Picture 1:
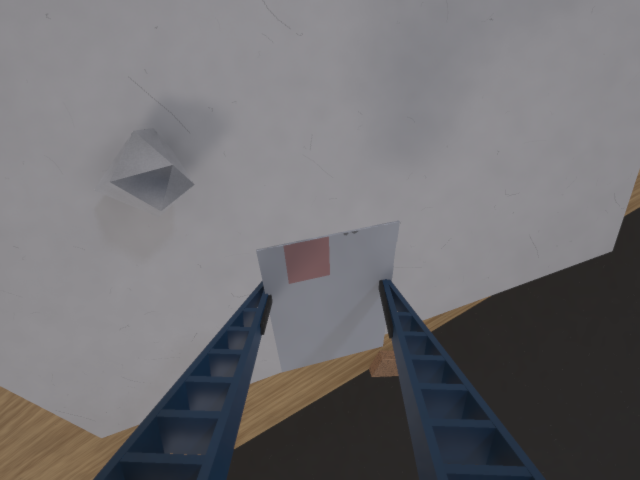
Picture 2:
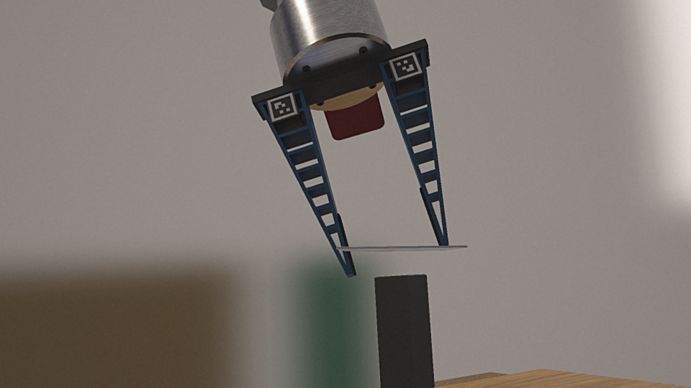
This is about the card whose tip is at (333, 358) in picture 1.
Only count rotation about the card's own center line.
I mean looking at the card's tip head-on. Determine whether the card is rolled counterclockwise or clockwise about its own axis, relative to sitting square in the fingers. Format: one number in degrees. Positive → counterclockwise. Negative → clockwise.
-16

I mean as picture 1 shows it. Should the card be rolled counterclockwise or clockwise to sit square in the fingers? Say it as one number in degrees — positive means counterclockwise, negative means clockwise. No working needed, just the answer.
-16

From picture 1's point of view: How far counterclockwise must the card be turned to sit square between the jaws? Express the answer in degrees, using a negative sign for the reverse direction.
-16
